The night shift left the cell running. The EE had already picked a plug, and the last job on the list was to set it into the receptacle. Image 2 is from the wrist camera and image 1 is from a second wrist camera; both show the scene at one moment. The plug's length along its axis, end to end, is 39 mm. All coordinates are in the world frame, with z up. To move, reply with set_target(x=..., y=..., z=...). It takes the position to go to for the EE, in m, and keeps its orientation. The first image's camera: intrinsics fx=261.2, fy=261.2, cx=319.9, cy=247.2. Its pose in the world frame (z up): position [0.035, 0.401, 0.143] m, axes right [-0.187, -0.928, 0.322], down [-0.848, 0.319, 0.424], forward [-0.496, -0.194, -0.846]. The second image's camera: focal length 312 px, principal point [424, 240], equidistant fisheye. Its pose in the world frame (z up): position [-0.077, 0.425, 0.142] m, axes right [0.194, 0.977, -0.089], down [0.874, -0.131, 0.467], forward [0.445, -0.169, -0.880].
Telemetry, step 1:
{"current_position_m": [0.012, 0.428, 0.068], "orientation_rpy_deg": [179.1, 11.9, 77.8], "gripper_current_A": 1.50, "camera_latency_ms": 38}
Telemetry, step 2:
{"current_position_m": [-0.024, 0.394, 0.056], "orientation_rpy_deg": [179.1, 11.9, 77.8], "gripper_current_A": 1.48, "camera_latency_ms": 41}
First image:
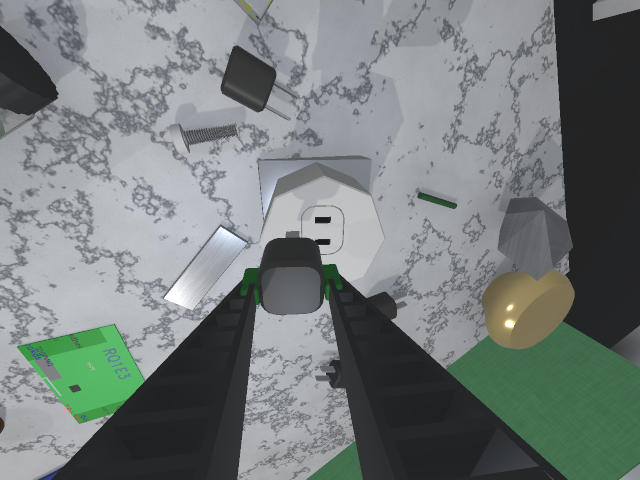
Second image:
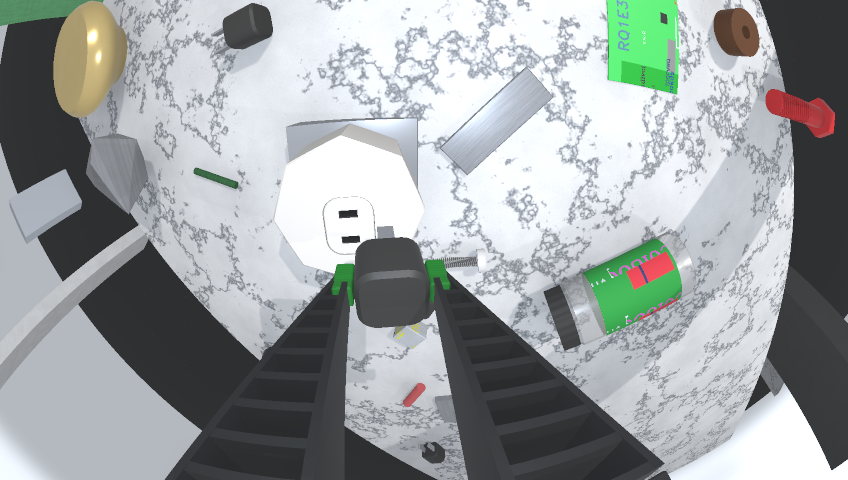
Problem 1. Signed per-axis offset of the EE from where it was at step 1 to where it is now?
[-0.036, -0.034, -0.012]
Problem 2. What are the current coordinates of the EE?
[-0.024, 0.394, 0.056]
